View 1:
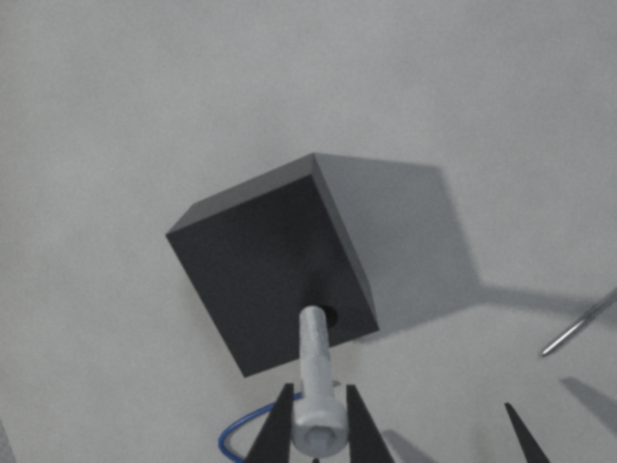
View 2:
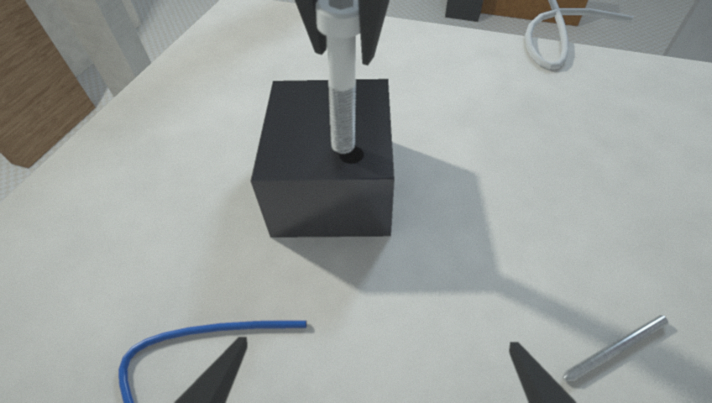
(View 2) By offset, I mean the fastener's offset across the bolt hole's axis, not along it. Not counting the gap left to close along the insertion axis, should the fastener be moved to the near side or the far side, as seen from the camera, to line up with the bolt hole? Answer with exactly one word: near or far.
near
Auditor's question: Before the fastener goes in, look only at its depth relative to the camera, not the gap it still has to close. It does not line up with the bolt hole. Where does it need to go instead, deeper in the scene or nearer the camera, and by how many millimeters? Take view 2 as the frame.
Nearer the camera, 3.4 mm
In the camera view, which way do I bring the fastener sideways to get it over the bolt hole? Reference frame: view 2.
To the right
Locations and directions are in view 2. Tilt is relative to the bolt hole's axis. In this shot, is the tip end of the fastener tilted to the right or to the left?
It's tilted to the left.
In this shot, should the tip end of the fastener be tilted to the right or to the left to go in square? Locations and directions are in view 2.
It should be tilted to the right.
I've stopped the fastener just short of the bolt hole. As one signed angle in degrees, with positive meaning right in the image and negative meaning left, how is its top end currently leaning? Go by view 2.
2.7°
